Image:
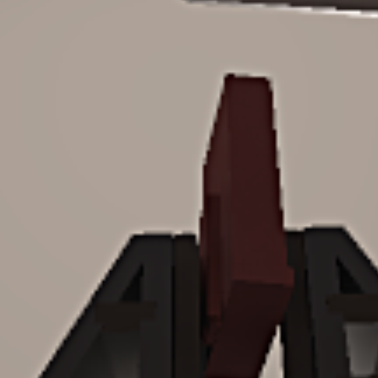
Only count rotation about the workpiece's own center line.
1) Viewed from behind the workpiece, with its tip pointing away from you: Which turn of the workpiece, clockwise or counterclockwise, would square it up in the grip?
Counterclockwise
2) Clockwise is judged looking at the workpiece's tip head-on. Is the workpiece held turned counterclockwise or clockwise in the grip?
Counterclockwise
